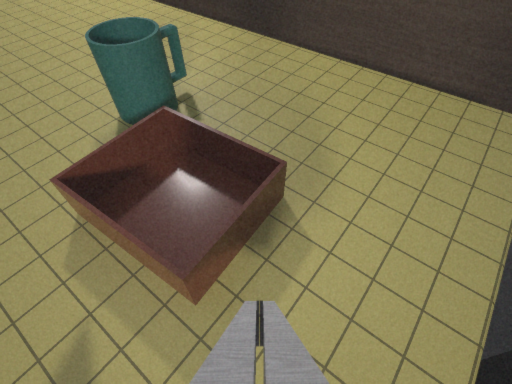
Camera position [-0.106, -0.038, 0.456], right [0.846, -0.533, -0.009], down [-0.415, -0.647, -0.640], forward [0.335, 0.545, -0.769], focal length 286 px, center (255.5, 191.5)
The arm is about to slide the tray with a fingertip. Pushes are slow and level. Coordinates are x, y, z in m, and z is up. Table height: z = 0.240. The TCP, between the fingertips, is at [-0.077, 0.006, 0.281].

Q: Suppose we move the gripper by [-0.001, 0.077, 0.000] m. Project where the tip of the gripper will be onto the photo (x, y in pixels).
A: [201, 223]

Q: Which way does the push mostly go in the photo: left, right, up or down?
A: up

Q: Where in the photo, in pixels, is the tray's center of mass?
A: [178, 194]

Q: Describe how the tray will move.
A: It slides along with almost no turn.

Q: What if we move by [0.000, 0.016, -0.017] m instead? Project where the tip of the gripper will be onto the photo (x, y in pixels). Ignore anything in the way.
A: [246, 301]

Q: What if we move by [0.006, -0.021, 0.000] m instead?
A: [289, 341]

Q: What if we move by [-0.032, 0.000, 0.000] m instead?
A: [210, 346]

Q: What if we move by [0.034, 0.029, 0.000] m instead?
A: [278, 249]
